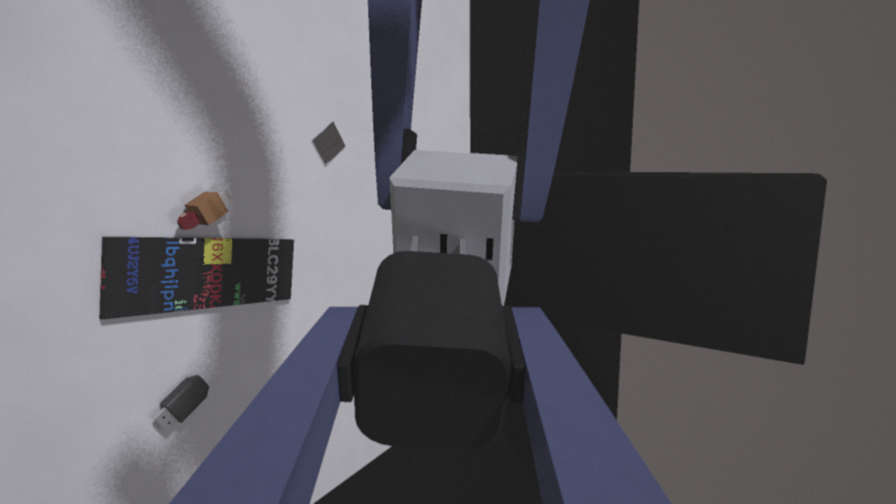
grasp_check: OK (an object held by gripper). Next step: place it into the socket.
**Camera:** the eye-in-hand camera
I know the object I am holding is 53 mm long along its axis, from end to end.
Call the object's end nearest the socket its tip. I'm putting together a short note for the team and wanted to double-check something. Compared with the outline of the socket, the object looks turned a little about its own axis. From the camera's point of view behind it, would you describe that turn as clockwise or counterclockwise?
Clockwise
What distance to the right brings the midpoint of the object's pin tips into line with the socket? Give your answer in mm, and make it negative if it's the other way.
+7.4
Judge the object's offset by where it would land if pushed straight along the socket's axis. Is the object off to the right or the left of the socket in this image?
The left
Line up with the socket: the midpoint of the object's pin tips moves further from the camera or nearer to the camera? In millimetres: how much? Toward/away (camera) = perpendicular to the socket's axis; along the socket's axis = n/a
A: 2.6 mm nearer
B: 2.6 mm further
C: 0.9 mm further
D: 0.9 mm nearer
A
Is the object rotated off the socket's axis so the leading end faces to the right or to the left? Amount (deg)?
10.5° left
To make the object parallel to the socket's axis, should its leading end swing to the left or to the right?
Right
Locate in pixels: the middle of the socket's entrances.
(466, 263)
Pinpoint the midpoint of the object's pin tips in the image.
(437, 263)
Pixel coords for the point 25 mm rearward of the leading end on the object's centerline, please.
(434, 314)
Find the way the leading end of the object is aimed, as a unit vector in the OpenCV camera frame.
[0.00, -0.46, 0.89]
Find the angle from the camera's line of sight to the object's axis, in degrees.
28.9
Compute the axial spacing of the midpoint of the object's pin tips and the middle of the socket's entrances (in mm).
1.5
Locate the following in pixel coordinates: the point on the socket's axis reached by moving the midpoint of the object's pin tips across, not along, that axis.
(465, 266)
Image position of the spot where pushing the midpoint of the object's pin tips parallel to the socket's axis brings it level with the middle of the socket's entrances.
(438, 261)
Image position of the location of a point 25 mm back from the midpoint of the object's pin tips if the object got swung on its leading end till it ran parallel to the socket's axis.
(414, 312)
